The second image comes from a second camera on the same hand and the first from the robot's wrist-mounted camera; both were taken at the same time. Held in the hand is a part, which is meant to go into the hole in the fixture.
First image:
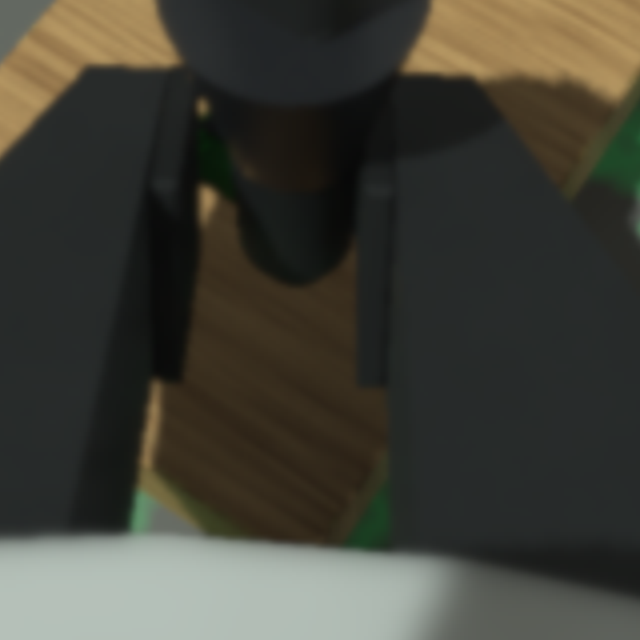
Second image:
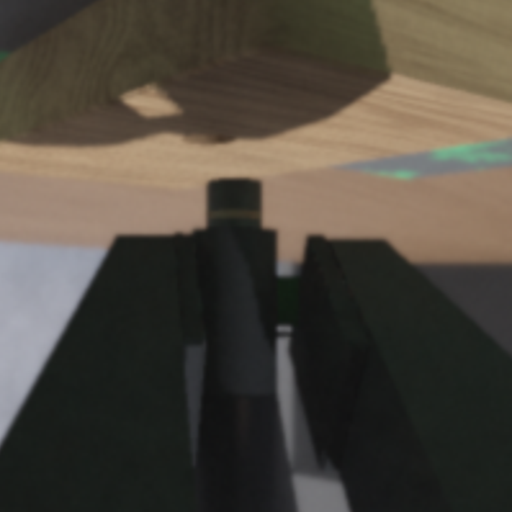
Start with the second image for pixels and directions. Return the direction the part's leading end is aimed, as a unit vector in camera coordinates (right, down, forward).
[0.02, -1.00, 0.07]
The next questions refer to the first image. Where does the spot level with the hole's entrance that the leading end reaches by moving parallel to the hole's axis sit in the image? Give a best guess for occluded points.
(297, 285)
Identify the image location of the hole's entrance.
(318, 144)
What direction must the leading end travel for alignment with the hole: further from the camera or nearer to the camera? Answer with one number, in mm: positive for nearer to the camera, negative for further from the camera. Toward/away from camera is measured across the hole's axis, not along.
-14.0
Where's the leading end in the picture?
(296, 254)
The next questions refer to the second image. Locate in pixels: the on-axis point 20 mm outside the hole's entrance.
(206, 289)
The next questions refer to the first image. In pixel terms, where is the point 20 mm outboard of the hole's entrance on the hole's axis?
(319, 37)
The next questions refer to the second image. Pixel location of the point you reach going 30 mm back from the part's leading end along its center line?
(232, 449)
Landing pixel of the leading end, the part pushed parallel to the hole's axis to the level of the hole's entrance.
(234, 116)
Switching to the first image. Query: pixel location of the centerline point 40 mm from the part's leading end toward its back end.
(294, 16)
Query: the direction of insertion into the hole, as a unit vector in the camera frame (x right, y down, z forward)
[-0.03, 0.43, 0.90]
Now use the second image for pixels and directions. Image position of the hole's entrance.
(208, 139)
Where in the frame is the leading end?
(234, 181)
